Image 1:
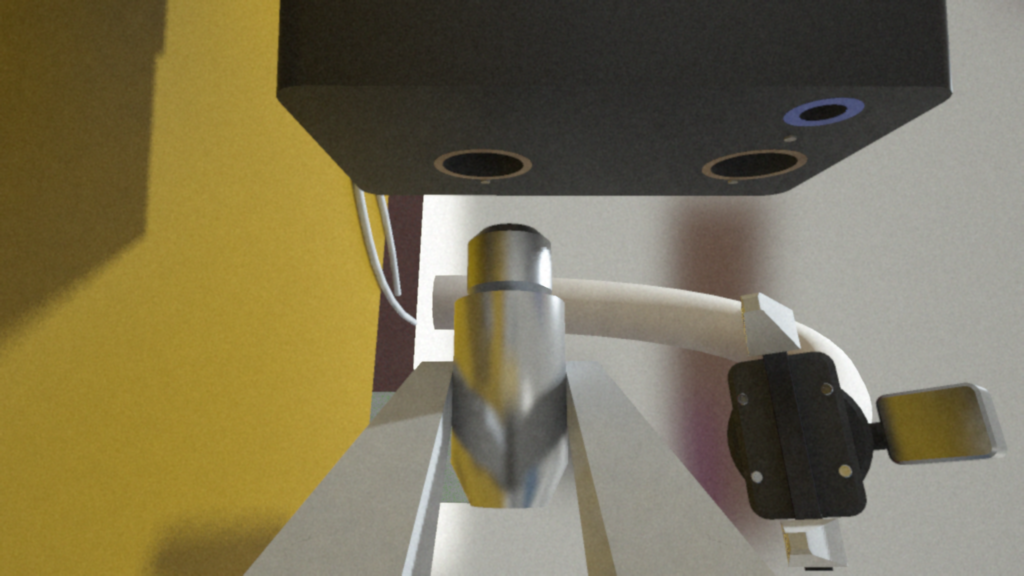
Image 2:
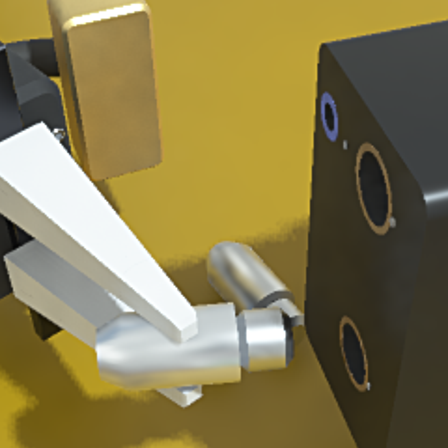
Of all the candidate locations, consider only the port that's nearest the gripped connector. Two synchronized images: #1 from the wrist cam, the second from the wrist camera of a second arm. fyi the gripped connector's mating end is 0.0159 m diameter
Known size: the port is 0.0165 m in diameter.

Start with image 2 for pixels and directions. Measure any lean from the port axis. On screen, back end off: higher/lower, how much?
Higher, 8°
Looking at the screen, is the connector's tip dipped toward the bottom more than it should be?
Yes
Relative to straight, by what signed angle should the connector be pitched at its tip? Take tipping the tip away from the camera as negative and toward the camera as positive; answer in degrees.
-6°
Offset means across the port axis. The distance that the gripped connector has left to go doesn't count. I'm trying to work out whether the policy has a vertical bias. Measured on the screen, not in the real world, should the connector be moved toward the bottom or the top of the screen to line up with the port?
Bottom
